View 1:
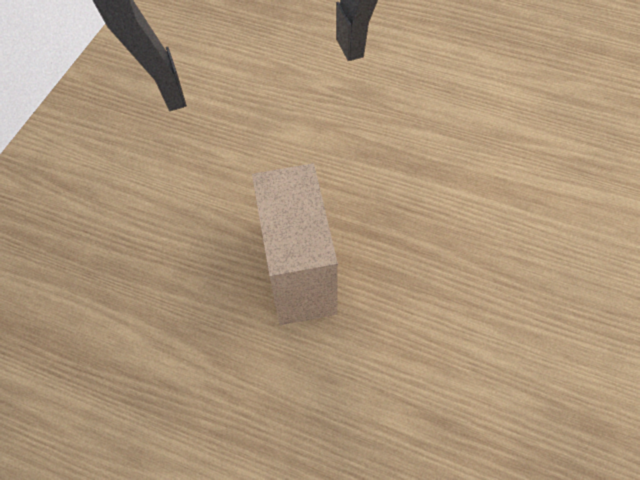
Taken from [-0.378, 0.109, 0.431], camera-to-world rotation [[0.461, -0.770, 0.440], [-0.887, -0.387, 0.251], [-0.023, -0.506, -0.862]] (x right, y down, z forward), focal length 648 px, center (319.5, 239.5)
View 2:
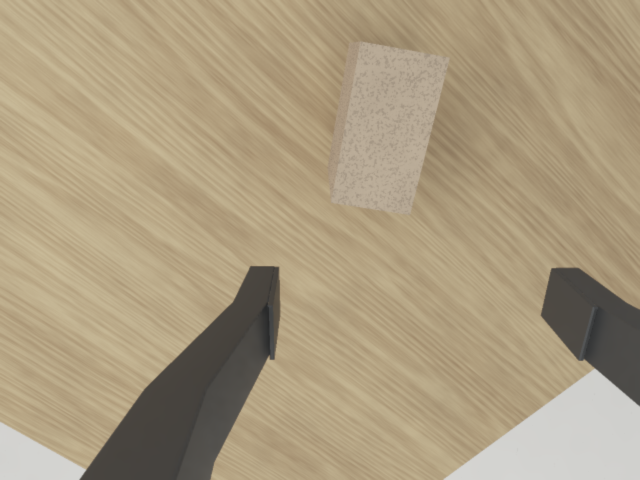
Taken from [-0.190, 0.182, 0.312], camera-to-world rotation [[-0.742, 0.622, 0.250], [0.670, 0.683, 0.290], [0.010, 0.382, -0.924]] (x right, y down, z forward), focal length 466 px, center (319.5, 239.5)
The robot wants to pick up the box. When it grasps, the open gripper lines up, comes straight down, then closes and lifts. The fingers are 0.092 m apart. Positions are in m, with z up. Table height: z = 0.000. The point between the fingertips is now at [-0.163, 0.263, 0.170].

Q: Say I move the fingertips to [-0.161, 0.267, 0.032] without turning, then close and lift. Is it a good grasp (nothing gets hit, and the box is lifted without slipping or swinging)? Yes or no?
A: Yes

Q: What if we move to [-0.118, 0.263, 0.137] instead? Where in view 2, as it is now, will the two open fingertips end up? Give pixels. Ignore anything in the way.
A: [210, 315] and [422, 316]

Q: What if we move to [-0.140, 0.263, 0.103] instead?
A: [256, 252] and [444, 253]

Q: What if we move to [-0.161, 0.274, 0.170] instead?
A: [298, 313] and [557, 314]

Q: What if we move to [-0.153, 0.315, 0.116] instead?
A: [348, 318] and [534, 319]

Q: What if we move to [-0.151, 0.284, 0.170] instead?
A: [298, 347] and [549, 348]

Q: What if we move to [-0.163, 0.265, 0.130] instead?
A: [289, 247] and [504, 249]
